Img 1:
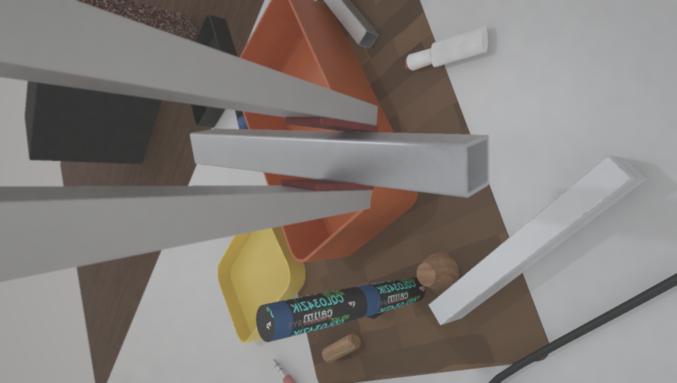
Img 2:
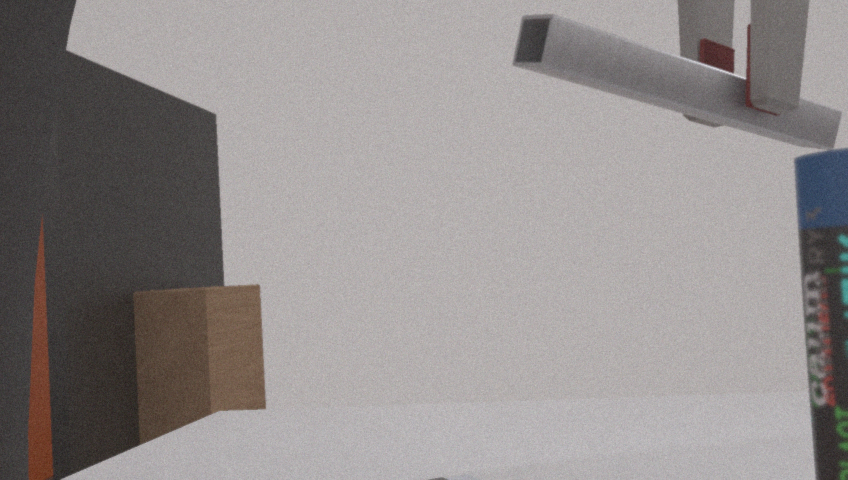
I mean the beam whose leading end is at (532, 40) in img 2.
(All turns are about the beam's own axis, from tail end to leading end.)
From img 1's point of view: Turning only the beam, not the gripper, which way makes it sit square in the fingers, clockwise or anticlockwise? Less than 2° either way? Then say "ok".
clockwise
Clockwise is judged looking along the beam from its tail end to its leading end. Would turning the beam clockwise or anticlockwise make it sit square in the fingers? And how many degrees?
14° clockwise
